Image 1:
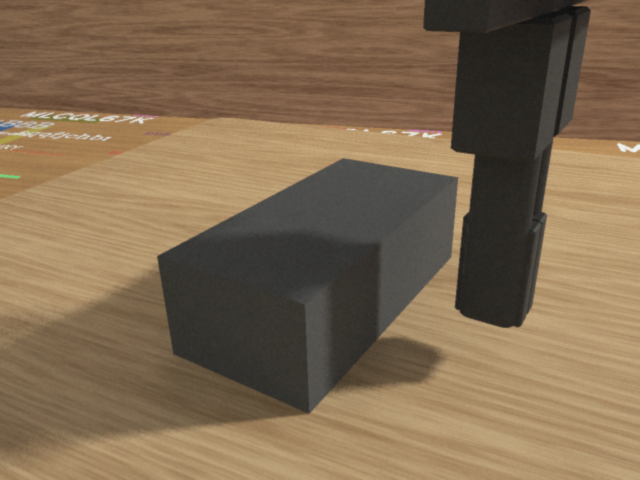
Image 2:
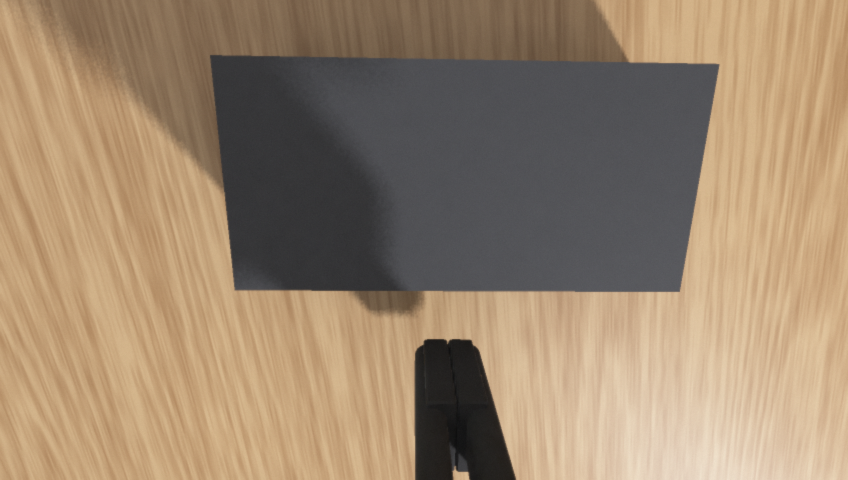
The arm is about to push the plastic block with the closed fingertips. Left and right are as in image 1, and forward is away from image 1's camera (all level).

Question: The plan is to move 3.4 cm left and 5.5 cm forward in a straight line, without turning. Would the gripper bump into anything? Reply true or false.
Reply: true
